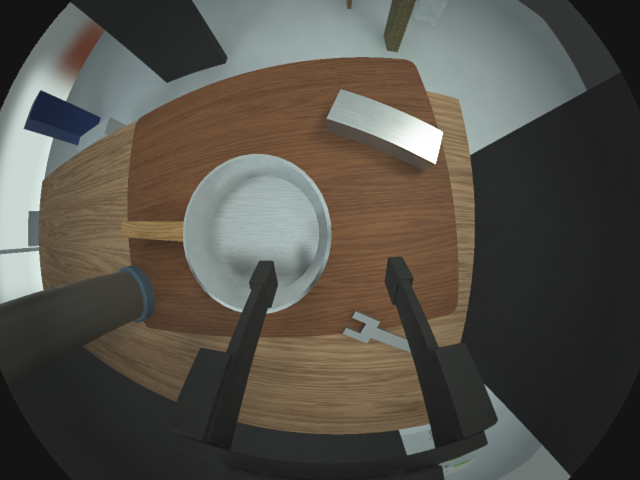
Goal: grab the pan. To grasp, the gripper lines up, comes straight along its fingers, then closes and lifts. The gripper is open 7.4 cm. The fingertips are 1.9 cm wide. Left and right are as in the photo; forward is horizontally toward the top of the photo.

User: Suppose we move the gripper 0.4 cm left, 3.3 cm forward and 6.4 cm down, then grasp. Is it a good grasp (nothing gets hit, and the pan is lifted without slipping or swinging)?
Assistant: No

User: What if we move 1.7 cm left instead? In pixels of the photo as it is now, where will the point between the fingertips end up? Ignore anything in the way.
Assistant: (305, 272)

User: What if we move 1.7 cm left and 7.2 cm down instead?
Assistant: (314, 259)
